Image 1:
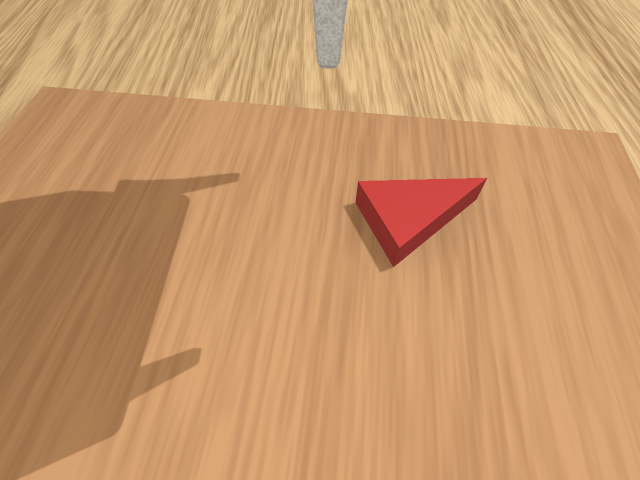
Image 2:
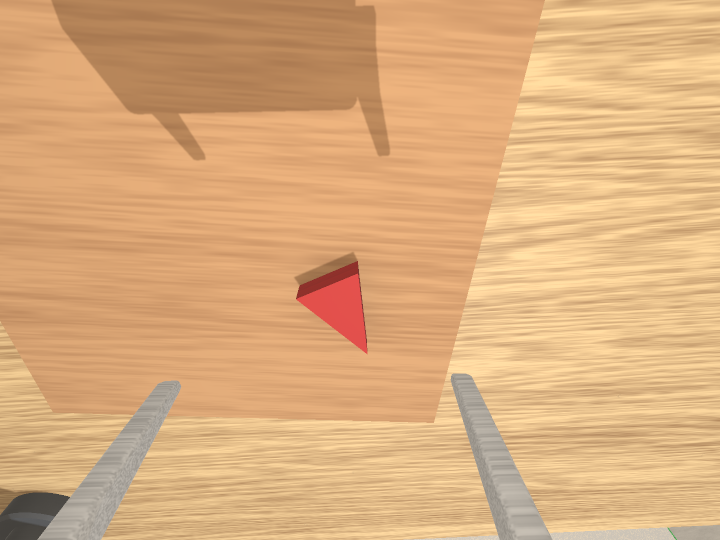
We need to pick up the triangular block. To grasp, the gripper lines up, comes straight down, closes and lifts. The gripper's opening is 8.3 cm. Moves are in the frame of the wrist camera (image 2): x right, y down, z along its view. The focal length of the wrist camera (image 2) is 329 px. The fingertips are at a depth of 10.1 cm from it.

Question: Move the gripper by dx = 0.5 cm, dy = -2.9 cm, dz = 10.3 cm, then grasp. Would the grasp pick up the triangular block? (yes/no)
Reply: no

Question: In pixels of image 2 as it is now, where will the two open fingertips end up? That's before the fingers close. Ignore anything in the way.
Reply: (279, 279) and (413, 276)
